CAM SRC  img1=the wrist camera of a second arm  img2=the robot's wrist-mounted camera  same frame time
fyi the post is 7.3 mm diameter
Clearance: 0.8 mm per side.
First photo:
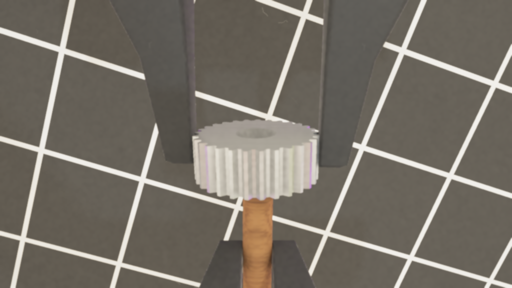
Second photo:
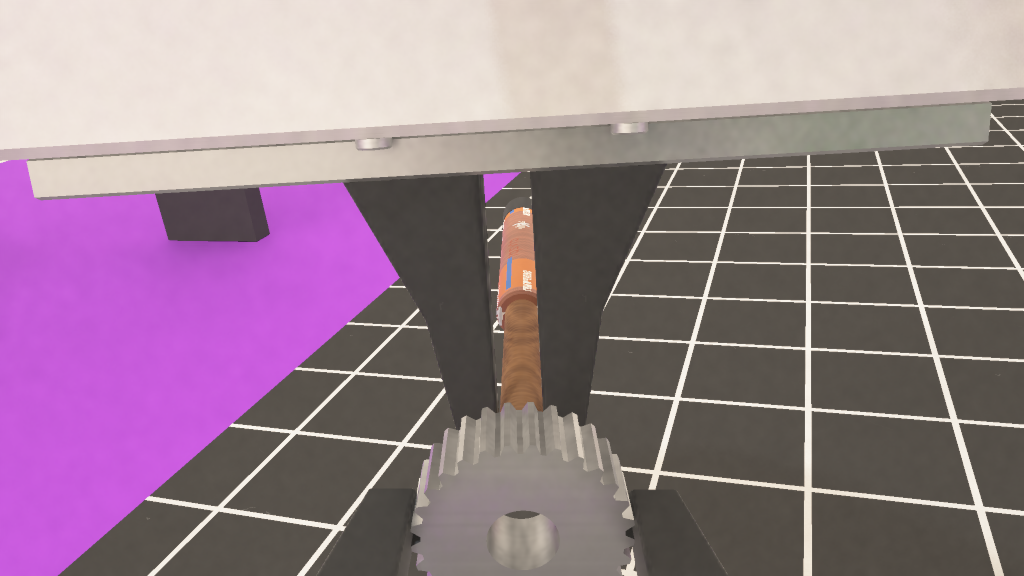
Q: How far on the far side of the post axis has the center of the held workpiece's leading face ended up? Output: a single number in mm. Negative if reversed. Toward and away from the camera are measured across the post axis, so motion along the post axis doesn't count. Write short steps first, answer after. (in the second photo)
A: The second photo: leading end at (521, 491), post at (521, 487)
The first photo: leading end at (256, 175), post at (257, 197)
Let g be the gap along the axis, d the offset away from the second photo's camera, and s the offset to the right in the second photo
s ≈ 0.0 mm
In the second photo it looks 0.6 mm out along the axis: 0.59 g + 0.8 d = 0.6
In the first photo it looks 4.9 mm out along the axis: 0.92 g + 0.4 d + 0.02 s = 4.9
Solving: g = 7.4 mm, d = -4.7 mm
So: -4.7
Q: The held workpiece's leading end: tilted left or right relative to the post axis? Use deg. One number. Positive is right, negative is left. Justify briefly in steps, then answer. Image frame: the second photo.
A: Leading end at (521, 491)
10 mm back along its center line: (523, 542)
If it were straight, that would be at (521, 543)
The difference has a component of 1.7 px right
At about 8.38 px/mm, that's 1.7 / 8.38 = 0.2 mm
Its tail end leans asin(0.2 / 10) = 1° that way, so its leading end points left
So: -1
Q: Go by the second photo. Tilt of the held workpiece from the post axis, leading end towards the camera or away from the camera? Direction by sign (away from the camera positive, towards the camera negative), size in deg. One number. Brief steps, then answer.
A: If it were straight, the held workpiece would be seen about 37° from end-on
It's seen about 36° from end-on
Its tail end leans 37 - 36 = 1° towards the camera, so its leading end points away from the camera
So: 1
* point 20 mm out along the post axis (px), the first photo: (258, 115)
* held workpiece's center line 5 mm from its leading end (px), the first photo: (256, 153)
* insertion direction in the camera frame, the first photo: [-0.01, 0.96, 0.27]
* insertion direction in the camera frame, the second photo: [0.01, -0.38, 0.92]
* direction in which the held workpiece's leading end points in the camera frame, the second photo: [-0.01, -0.38, 0.93]
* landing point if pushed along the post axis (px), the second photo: (521, 458)
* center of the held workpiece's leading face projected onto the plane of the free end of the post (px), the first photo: (256, 205)
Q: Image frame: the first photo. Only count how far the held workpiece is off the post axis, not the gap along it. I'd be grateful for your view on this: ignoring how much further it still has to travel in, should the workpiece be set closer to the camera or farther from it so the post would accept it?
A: farther
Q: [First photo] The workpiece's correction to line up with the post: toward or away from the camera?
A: Away
